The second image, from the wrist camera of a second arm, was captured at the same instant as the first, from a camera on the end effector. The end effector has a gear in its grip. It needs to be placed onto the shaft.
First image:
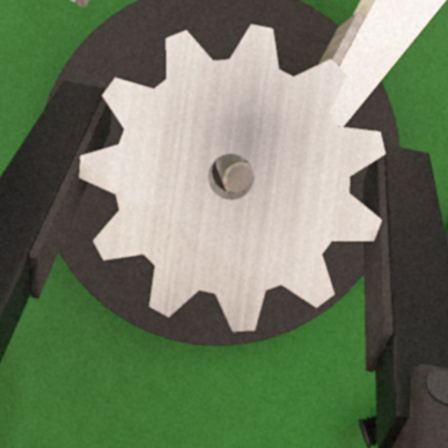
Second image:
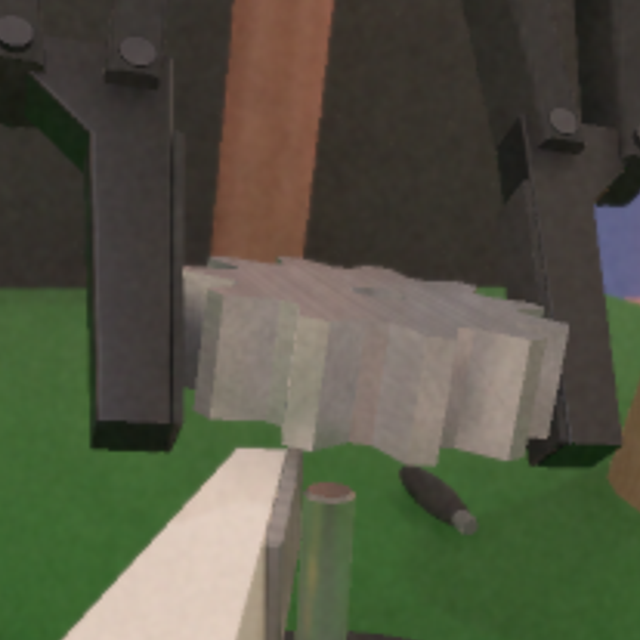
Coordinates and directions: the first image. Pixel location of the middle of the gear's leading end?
(232, 171)
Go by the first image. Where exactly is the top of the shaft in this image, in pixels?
(241, 180)
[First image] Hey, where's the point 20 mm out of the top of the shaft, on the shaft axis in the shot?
(249, 192)
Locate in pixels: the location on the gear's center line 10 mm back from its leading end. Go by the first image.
(231, 175)
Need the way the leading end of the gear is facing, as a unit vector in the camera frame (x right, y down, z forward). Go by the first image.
[0.07, 0.02, 1.00]
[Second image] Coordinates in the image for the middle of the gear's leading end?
(362, 401)
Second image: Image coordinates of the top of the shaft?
(329, 489)
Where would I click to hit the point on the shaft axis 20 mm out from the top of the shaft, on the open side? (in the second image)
(338, 346)
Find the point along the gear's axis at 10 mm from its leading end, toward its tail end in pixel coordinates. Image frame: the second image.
(373, 328)
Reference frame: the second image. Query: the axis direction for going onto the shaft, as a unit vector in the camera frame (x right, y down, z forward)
[-0.07, 0.96, 0.25]
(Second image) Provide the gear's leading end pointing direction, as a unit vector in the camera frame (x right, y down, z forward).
[-0.16, 0.96, 0.25]
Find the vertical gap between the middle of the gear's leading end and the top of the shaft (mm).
13.1 mm
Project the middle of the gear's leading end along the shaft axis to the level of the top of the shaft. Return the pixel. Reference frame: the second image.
(356, 495)
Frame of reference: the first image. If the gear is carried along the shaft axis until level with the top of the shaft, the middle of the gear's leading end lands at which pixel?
(228, 165)
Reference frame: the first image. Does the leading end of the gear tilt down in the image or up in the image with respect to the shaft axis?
down
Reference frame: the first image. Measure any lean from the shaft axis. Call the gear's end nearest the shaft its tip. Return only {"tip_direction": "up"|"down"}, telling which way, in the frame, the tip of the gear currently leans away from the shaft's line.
{"tip_direction": "down"}
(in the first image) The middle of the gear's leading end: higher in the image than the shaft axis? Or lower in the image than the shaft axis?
higher
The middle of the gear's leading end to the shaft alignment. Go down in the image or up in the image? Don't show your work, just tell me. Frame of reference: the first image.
down
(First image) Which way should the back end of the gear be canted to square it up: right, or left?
It should be canted right.
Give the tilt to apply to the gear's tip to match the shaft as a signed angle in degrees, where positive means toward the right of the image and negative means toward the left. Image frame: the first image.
-4.2°
